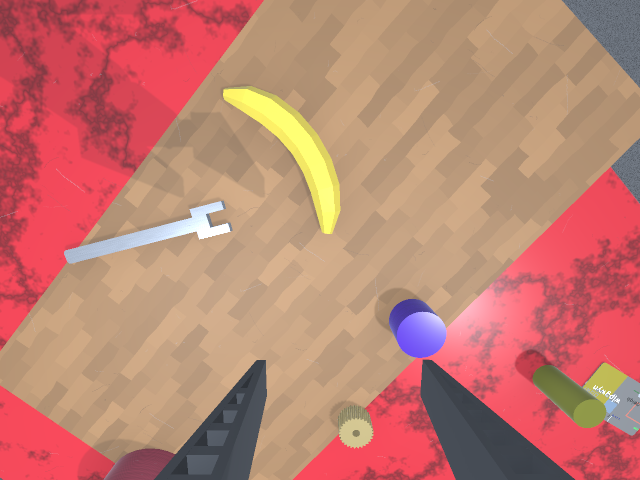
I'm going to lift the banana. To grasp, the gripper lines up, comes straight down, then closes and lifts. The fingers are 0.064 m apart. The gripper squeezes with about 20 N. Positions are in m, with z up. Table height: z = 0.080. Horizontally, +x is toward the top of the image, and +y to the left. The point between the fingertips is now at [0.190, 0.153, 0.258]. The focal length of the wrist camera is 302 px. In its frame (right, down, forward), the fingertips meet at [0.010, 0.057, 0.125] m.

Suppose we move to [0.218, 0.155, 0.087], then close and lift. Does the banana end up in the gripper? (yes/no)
no
